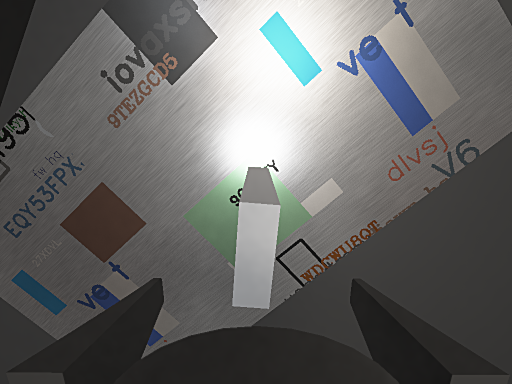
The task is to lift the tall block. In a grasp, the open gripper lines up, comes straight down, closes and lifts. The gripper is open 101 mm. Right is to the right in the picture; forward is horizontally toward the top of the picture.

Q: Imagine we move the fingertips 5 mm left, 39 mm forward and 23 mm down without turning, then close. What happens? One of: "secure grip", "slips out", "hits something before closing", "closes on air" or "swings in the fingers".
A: secure grip

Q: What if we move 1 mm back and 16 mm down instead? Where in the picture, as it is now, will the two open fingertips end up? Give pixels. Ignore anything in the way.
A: (173, 273) and (340, 274)

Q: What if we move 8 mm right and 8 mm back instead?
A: (178, 302) and (363, 303)

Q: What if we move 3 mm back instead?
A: (163, 293) and (350, 294)

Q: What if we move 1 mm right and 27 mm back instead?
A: (169, 330) and (348, 331)
